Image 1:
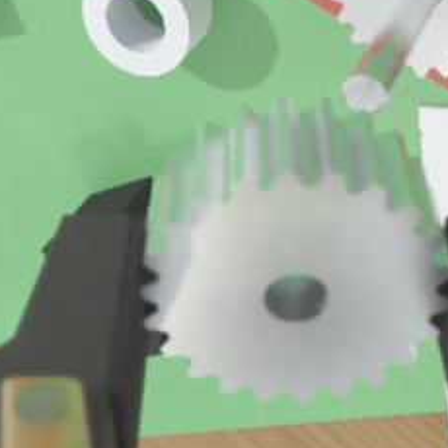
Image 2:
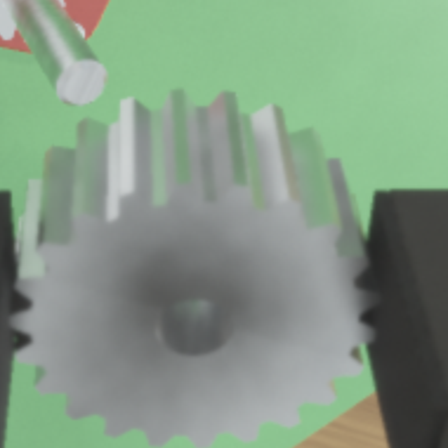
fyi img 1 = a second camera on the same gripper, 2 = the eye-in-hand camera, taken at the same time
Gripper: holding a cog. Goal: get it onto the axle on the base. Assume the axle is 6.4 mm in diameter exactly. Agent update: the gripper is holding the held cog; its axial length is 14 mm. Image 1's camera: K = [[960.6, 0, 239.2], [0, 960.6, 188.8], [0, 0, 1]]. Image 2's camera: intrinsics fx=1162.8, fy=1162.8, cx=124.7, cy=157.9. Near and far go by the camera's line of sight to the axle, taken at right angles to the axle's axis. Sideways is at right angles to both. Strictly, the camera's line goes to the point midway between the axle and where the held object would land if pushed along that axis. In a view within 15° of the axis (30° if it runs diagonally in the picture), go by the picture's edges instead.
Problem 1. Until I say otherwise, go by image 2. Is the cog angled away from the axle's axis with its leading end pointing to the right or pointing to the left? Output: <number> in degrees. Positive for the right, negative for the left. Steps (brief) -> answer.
Leading end at (187, 228)
10 mm back along its center line: (192, 299)
If it were straight, that would be at (231, 295)
The difference has a component of 34.8 px to the left
At about 10.93 px/mm, that's 34.8 / 10.93 = 3.2 mm
Its rear end leans asin(3.2 / 10) = 19° that way, so its leading end points to the right
=> 19

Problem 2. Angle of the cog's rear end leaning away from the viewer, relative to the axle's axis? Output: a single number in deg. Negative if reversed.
-11

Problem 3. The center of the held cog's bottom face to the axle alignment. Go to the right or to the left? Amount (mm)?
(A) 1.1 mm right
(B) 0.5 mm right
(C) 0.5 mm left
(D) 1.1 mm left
D
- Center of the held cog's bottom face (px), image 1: (290, 217)
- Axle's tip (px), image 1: (362, 98)
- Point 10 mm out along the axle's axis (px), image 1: (341, 134)
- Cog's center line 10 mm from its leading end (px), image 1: (294, 275)
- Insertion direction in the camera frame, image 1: [0.36, -0.54, 0.76]
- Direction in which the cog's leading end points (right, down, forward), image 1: [0.00, -0.60, 0.80]
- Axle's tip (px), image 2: (84, 86)
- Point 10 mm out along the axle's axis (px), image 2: (114, 135)
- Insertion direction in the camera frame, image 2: [-0.36, -0.57, 0.73]
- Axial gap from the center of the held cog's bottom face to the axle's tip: 27.9 mm
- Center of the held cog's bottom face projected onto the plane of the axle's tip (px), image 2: (90, 79)
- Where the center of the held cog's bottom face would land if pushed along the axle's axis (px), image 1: (355, 102)
